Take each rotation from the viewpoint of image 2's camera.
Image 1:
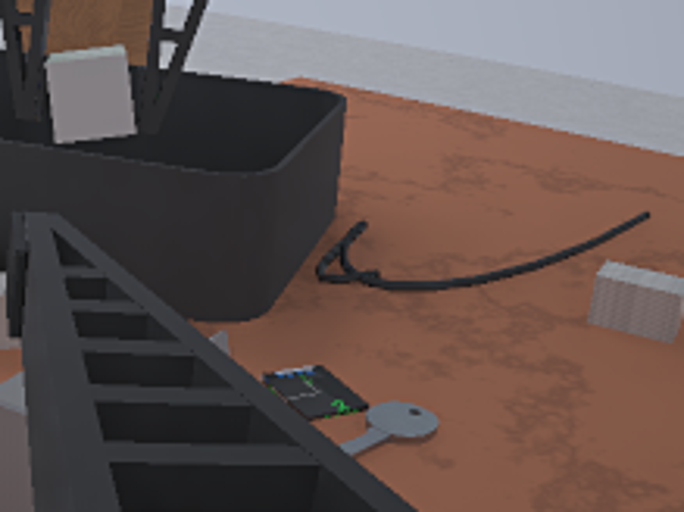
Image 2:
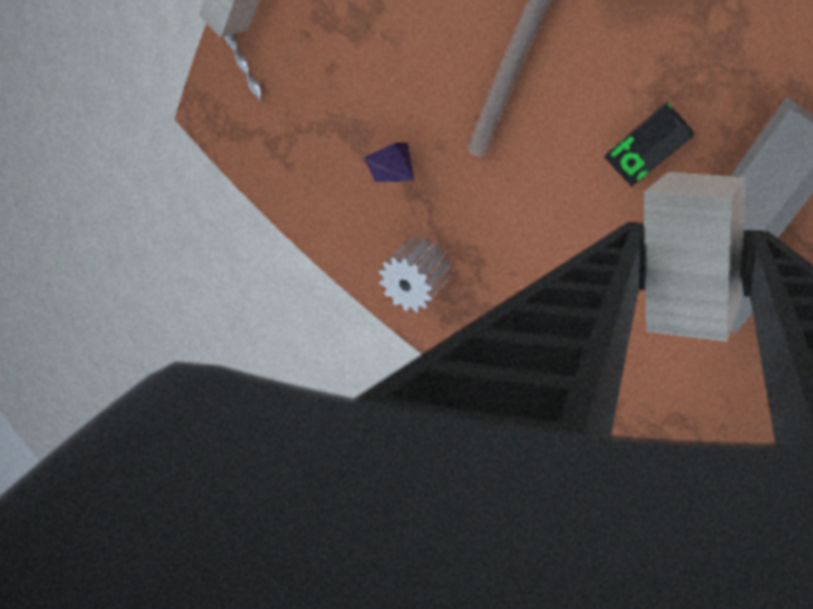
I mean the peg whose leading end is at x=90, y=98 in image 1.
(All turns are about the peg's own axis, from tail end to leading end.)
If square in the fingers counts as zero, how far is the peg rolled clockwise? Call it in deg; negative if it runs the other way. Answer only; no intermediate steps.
13
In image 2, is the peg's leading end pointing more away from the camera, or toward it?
away
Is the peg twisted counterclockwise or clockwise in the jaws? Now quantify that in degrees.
13 degrees clockwise
